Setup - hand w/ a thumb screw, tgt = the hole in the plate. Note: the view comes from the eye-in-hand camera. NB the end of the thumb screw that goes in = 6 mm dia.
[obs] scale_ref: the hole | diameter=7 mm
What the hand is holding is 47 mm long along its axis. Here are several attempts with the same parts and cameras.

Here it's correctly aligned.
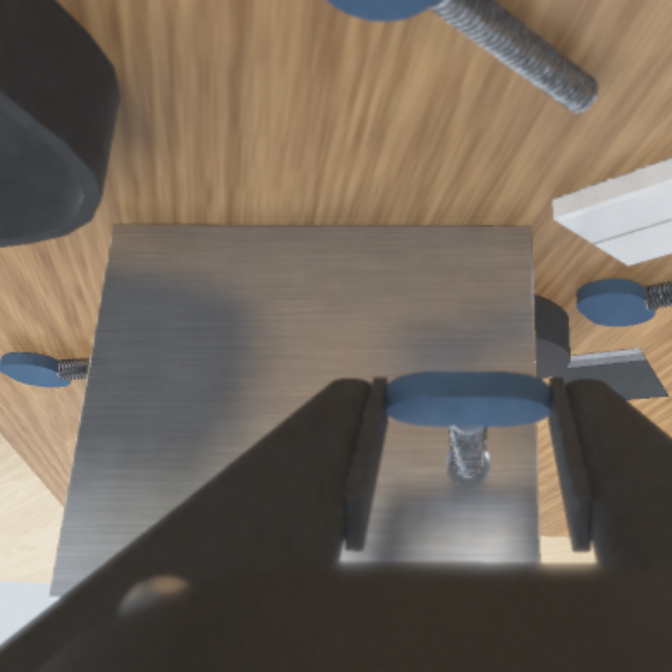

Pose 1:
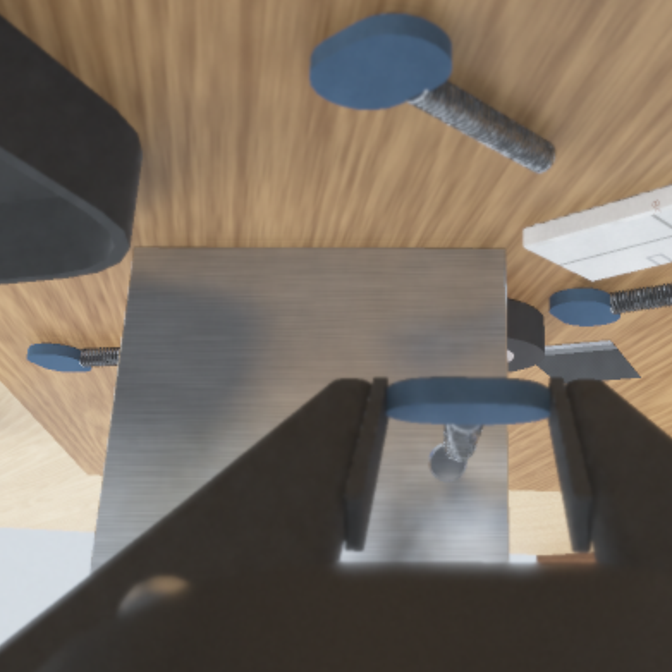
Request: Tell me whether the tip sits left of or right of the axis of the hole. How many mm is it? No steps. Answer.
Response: 2.7 mm right
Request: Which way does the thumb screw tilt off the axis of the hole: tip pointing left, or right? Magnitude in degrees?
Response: 2° left
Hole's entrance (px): (447, 462)
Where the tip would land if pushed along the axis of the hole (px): (460, 468)

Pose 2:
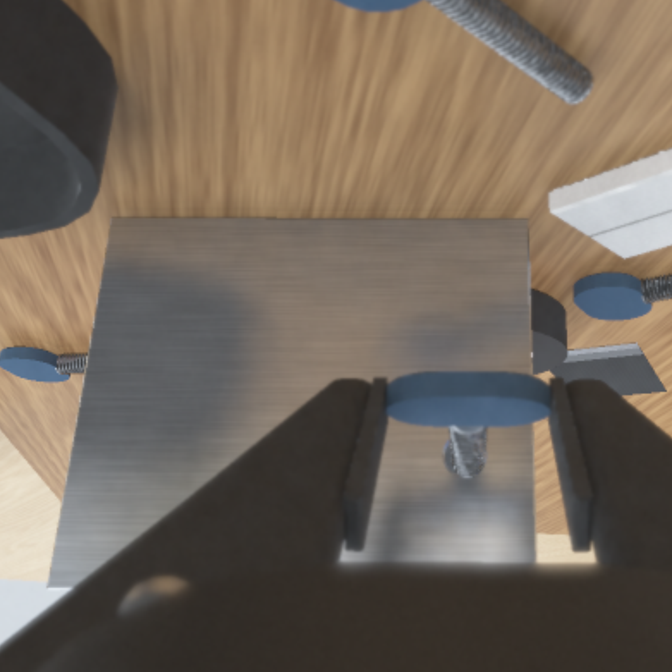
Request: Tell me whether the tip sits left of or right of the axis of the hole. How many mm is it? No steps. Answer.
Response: 0.6 mm right
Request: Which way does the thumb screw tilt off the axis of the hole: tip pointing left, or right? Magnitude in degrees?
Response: 0°
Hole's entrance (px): (464, 455)
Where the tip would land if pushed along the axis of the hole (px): (468, 464)

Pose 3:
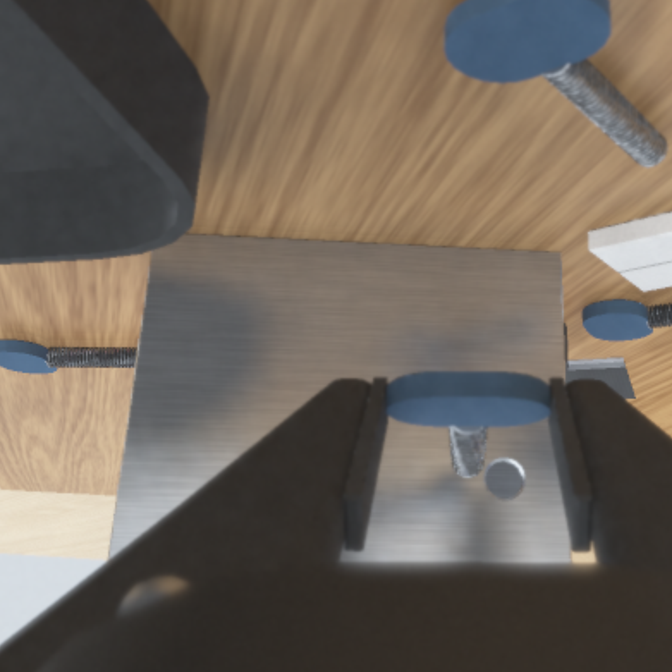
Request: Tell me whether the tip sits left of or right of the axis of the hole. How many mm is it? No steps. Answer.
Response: 8.5 mm left
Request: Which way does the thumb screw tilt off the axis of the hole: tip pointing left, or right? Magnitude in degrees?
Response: 7° right
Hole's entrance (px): (504, 479)
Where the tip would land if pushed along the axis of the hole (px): (459, 474)

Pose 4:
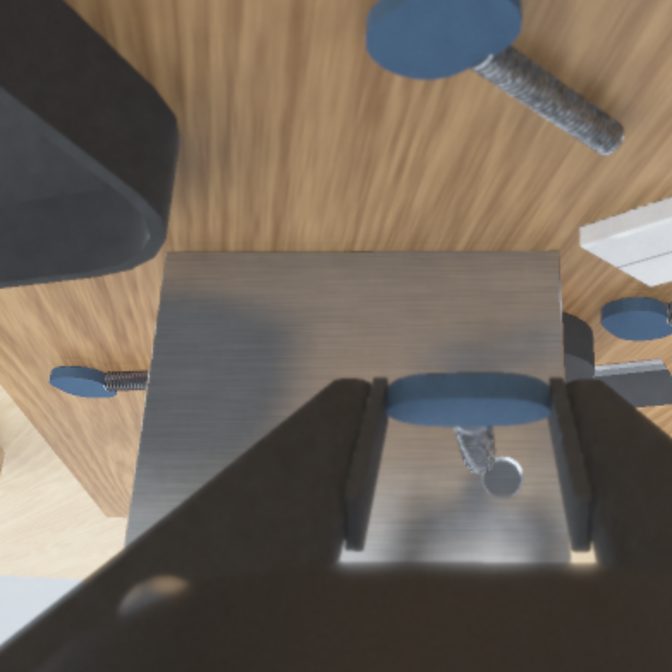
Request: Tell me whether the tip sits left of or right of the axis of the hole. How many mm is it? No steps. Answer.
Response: 4.2 mm left
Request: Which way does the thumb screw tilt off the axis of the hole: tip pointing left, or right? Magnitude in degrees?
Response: 2° right
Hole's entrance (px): (502, 477)
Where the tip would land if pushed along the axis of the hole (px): (479, 473)

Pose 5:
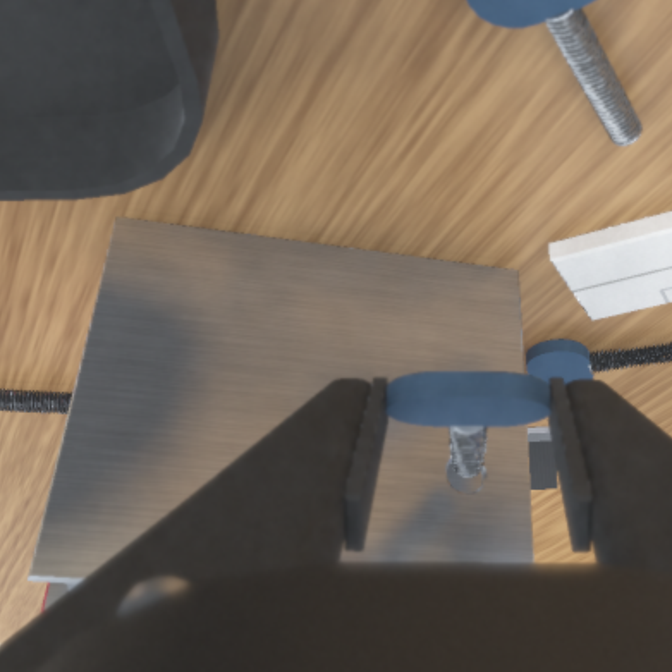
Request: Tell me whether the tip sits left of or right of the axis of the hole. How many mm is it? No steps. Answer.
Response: 2.1 mm left
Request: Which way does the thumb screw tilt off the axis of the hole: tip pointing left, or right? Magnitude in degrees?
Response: 14° right
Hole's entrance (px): (466, 473)
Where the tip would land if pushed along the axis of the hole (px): (454, 481)

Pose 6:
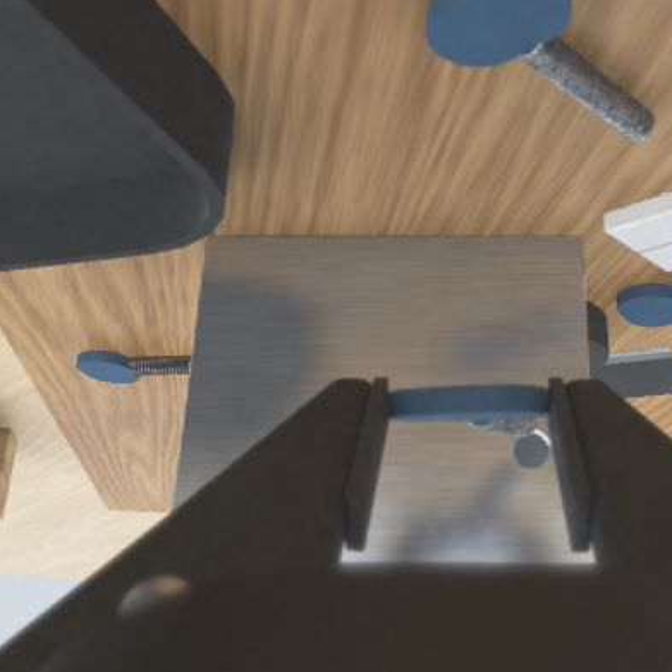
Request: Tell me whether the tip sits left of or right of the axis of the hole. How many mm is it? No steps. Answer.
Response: 3.2 mm left
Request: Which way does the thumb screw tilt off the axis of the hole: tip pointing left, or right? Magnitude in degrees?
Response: 14° right
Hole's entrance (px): (531, 449)
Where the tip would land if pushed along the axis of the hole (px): (515, 451)

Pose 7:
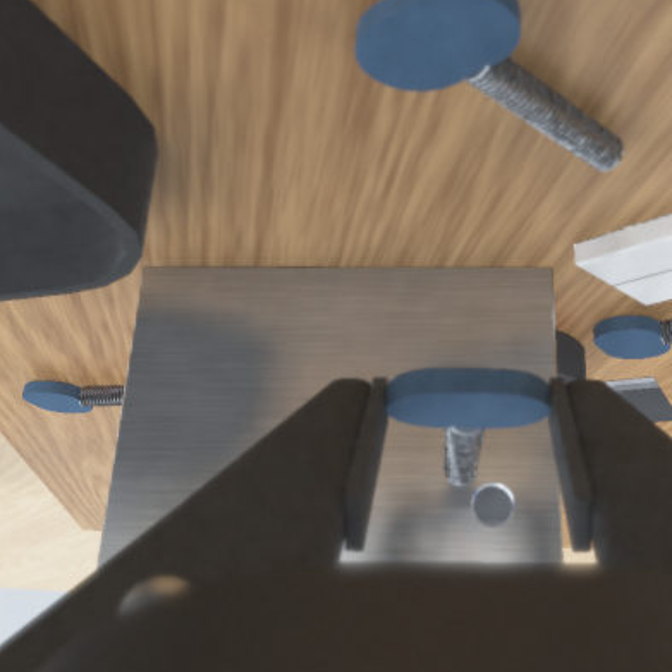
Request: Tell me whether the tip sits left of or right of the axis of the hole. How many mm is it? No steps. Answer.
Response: 5.9 mm left
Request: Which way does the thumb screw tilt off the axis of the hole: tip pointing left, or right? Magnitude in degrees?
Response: 2° left
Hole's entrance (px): (492, 504)
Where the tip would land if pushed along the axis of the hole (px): (460, 480)
